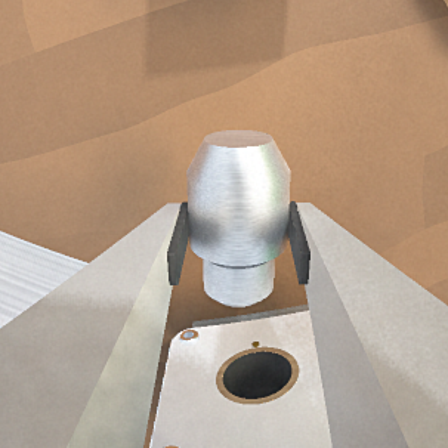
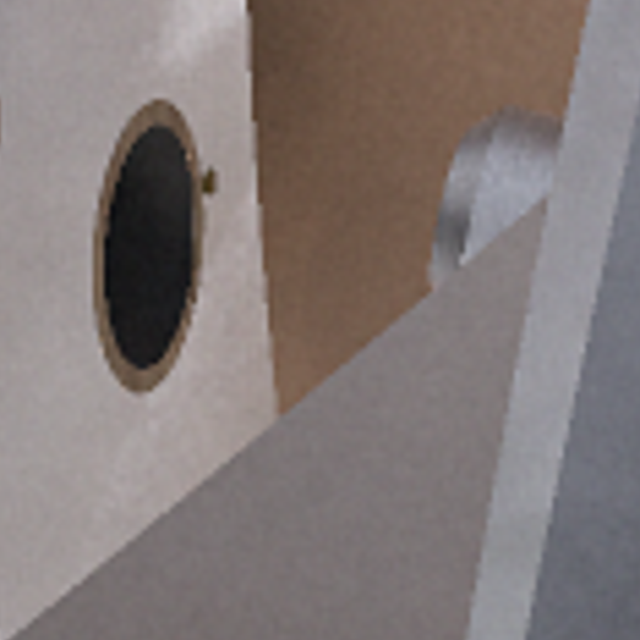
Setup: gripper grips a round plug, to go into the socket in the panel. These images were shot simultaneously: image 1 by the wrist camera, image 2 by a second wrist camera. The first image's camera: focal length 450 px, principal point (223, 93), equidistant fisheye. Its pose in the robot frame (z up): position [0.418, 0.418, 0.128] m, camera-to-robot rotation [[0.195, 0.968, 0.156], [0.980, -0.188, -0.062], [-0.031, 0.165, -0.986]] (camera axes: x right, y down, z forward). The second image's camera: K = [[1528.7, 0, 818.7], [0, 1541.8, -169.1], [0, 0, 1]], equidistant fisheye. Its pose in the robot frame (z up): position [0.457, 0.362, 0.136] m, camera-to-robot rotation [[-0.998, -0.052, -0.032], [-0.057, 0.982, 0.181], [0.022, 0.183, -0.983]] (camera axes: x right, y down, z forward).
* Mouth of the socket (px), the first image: (257, 374)
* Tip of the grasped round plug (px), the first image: (238, 293)
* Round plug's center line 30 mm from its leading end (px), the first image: (238, 172)
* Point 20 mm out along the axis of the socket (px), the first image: (242, 311)
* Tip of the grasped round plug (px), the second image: (450, 207)
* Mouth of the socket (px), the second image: (152, 246)
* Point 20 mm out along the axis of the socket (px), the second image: (440, 278)
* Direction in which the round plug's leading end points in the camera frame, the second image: [-0.97, -0.23, -0.06]
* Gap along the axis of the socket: 19 mm
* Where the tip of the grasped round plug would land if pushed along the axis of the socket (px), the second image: (196, 182)
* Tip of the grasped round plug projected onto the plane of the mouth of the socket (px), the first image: (252, 350)
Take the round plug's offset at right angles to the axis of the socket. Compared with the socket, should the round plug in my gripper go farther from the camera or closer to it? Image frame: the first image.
It should go closer to the camera.
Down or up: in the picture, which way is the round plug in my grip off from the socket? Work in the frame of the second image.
up
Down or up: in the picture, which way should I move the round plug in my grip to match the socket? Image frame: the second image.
down
